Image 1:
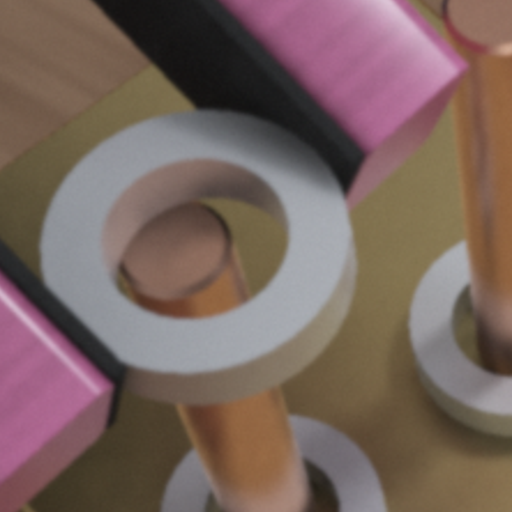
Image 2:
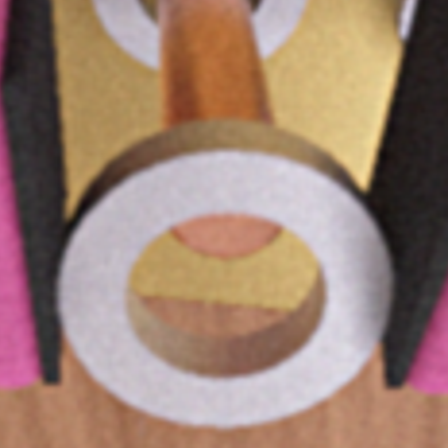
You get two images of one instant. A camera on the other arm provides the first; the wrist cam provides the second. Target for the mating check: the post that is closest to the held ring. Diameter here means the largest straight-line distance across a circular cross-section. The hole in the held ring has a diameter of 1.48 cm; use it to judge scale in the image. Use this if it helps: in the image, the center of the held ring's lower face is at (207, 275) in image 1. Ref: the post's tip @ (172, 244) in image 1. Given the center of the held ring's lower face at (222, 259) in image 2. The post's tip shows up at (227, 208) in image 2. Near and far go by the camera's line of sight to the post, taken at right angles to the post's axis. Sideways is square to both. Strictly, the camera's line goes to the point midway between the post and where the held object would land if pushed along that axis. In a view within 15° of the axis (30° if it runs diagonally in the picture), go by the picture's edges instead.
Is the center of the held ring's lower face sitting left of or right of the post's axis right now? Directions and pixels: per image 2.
Left
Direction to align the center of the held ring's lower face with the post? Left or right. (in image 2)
Right
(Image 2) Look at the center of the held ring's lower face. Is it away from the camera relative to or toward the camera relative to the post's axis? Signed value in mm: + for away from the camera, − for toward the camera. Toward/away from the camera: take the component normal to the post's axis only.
4.3
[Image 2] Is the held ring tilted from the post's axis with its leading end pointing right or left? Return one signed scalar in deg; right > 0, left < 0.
0
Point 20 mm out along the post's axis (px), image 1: (117, 94)
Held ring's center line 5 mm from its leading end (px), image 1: (196, 241)
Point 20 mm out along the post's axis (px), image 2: (244, 370)
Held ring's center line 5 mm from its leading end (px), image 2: (226, 295)
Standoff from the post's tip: 0.2 mm
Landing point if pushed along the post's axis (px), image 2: (222, 257)
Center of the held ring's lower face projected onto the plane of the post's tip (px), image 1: (208, 276)
